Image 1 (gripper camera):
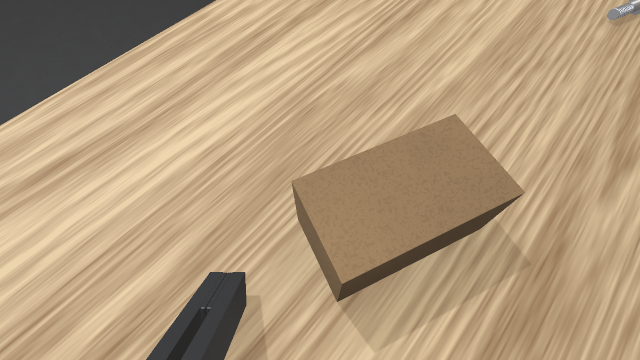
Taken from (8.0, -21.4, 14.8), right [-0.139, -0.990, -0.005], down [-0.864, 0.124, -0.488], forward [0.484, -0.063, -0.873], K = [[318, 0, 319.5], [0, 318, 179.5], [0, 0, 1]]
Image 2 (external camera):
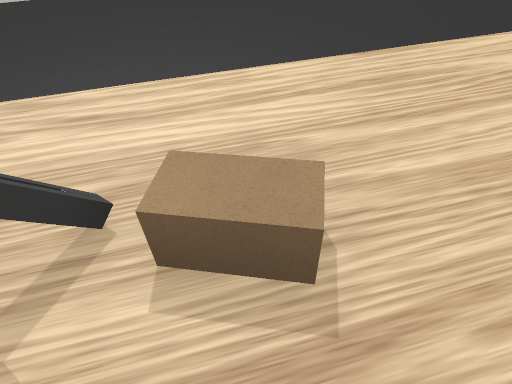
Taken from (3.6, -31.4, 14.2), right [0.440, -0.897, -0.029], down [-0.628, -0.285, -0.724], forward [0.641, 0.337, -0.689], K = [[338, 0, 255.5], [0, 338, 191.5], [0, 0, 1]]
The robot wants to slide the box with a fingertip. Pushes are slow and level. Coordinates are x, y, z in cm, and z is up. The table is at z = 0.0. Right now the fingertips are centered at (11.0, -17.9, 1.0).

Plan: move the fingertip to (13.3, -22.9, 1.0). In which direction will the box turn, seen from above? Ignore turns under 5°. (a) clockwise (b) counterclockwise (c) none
a

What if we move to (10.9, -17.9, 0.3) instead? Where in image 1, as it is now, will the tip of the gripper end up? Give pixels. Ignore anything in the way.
(232, 294)
